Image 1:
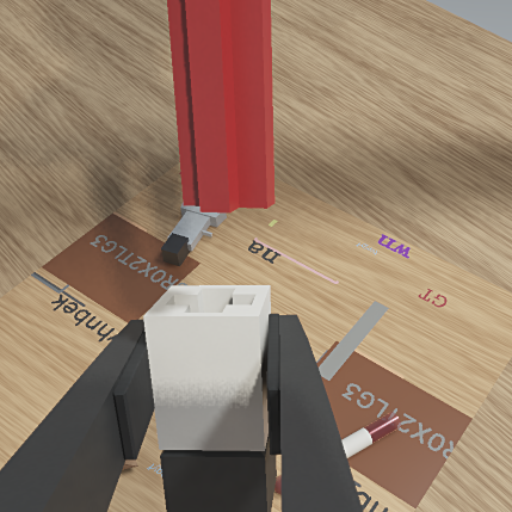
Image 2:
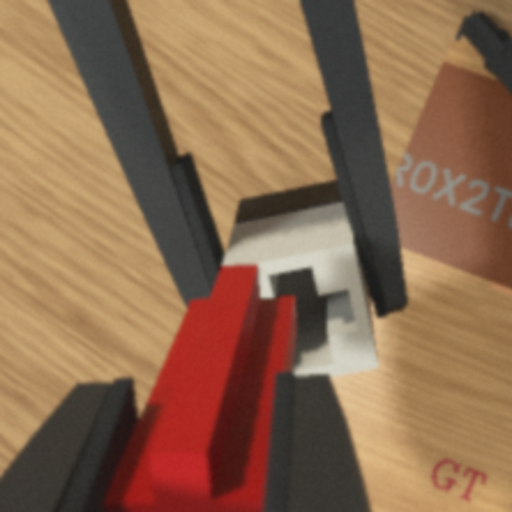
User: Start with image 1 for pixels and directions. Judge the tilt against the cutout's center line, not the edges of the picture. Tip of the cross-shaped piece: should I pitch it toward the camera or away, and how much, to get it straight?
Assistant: Toward, 2°
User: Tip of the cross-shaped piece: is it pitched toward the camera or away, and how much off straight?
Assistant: Away, 2°
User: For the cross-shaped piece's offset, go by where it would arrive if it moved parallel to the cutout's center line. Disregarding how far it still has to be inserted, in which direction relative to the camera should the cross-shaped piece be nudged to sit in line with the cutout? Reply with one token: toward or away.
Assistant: away
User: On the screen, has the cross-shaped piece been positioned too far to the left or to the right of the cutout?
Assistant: It has been positioned too far to the right.
